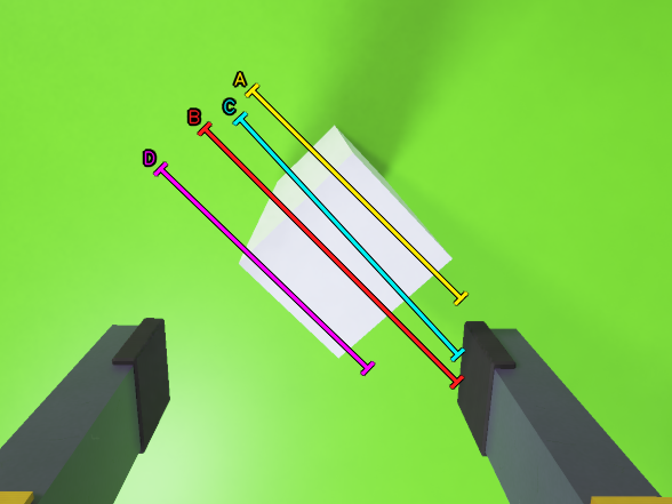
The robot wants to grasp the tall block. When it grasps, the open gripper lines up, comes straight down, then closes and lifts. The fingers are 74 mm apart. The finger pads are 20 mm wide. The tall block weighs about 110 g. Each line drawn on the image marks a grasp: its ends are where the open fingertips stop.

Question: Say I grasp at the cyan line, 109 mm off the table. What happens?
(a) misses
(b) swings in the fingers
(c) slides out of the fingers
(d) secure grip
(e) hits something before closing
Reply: d
